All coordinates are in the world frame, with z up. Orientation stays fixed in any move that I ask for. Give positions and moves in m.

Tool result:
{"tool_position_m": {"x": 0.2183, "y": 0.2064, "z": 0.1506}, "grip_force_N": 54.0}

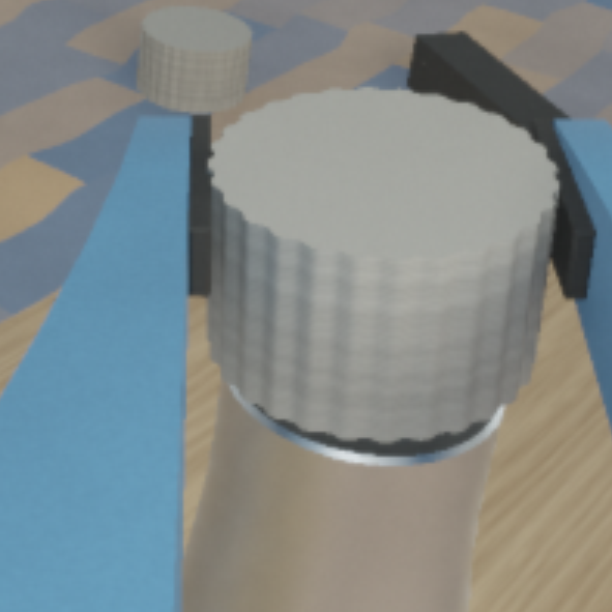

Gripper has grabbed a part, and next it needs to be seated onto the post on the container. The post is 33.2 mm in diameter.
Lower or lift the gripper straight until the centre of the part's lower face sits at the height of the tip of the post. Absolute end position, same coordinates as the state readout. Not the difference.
{"x": 0.2183, "y": 0.2064, "z": 0.1464}
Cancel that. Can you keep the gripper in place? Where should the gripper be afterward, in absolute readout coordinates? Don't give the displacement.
{"x": 0.2183, "y": 0.2064, "z": 0.1506}
